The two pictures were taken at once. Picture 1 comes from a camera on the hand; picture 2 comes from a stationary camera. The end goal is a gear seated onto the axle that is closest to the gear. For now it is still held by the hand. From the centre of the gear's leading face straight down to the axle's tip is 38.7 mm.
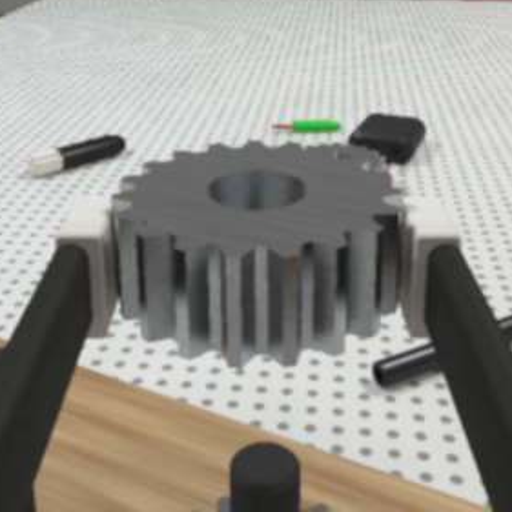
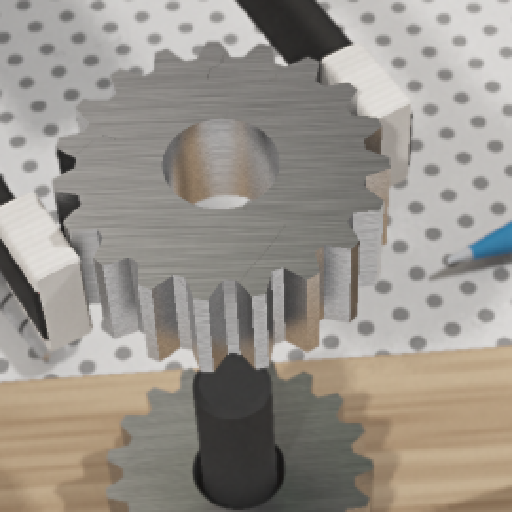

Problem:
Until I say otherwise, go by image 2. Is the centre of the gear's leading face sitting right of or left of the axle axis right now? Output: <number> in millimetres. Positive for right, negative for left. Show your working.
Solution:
Lower end at x=225, y=238, axle at x=231, y=382
Gap along the axis ≈ 38.7 mm
Pushed straight on, it lands at x=236, y=376
Its miss has a component of 5.2 px right
Scale that way ≈ 5.79 px/mm
Offset = 5.2 / 5.79 = 0.9 mm
=> 0.9

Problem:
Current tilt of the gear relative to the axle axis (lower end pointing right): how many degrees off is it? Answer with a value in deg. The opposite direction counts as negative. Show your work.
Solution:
Lower end at x=225, y=238
10 mm back along its center line: x=223, y=198
If it were straight, that would be at x=222, y=198
The difference has a component of 0.5 px right
At about 6.62 px/mm, that's 0.5 / 6.62 = 0.1 mm
Its upper end leans asin(0.1 / 10) = 1° that way, so its lower end points left
=> -1

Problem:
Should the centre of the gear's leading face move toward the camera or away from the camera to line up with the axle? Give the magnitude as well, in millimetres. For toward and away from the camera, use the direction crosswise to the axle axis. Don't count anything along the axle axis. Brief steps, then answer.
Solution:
Image 2: lower end at x=225, y=238, axle at x=231, y=382
Image 1: lower end at x=258, y=283, axle at x=265, y=462
Let g be the gap along the axis, d the offset away from image 2's camera, and s the offset to the right in image 2
s ≈ 0.9 mm
In image 2 it looks 22.3 mm out along the axis: 0.55 g + 0.83 d = 22.3
In image 1 it looks 28.8 mm out along the axis: 0.76 g - 0.59 d + 0.28 s = 28.8
Solving: g = 38.6 mm, d = 1.3 mm
=> Toward, 1.3 mm
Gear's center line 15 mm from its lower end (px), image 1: x=257, y=206
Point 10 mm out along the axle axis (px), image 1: x=265, y=417
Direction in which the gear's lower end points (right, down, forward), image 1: [0.01, 0.96, 0.26]
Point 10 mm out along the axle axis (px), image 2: x=229, y=349
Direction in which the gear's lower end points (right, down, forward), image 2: [0.01, 0.58, 0.82]
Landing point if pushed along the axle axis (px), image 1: x=258, y=464

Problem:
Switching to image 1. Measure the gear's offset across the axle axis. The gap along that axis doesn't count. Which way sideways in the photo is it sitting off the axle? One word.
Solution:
left

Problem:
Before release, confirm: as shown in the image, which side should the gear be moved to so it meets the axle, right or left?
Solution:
Right
